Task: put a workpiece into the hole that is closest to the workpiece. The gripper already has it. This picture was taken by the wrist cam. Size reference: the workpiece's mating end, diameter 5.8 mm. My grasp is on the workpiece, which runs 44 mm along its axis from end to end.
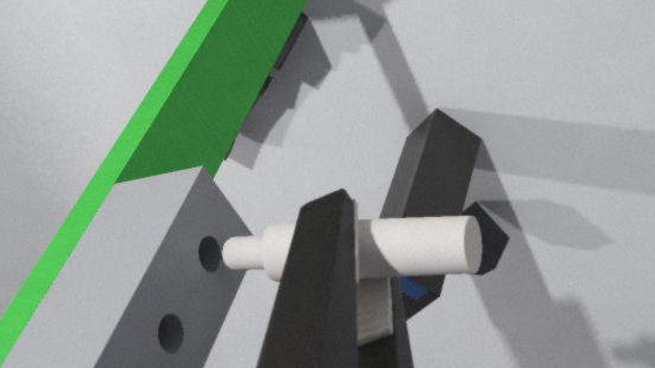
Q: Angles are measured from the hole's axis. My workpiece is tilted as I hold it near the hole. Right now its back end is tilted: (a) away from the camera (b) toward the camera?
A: a
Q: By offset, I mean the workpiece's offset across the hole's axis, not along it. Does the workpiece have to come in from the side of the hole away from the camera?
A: Yes
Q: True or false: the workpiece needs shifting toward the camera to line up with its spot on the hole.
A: True
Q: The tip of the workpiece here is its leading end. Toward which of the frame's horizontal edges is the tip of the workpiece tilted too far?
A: Toward the top edge
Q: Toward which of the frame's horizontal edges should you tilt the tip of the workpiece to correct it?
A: Toward the bottom edge
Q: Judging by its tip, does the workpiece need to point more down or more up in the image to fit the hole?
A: down
